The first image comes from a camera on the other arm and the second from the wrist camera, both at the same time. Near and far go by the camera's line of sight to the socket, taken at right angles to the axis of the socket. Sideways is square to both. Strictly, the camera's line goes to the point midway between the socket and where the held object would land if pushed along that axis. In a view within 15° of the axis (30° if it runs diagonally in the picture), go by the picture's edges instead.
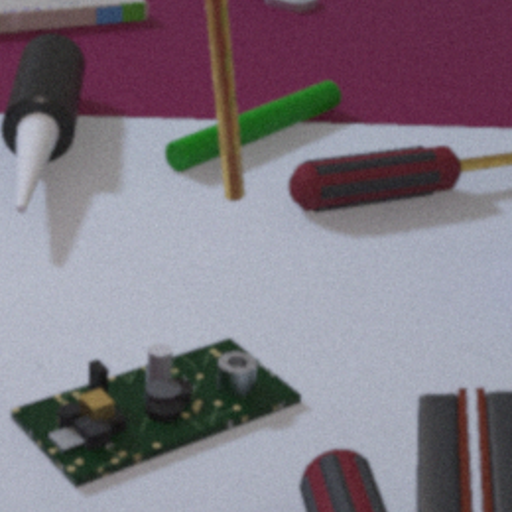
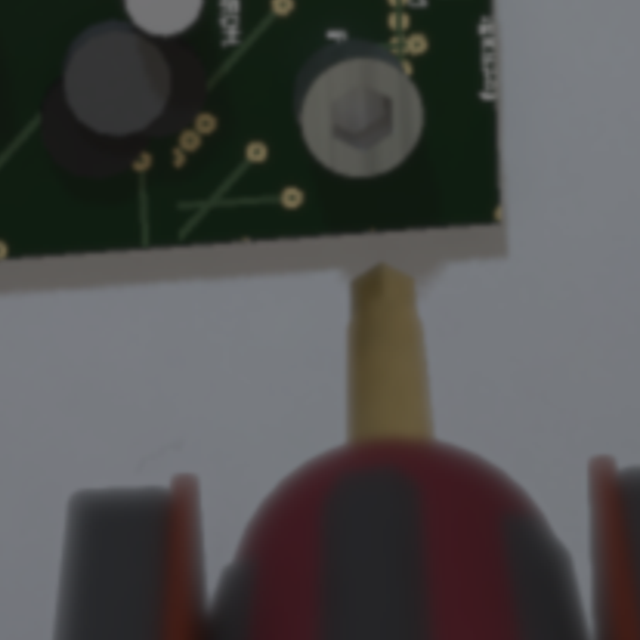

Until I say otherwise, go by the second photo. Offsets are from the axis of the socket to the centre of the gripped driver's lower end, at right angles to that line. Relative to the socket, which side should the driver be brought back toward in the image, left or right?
Right
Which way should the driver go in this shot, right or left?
It should go right.
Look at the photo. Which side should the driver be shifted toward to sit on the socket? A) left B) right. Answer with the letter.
B
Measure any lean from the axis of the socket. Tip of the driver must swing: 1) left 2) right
1
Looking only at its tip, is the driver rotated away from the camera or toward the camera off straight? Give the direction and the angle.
Away from the camera, 7.6°
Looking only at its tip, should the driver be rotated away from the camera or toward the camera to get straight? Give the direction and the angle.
Toward the camera, 7.6°
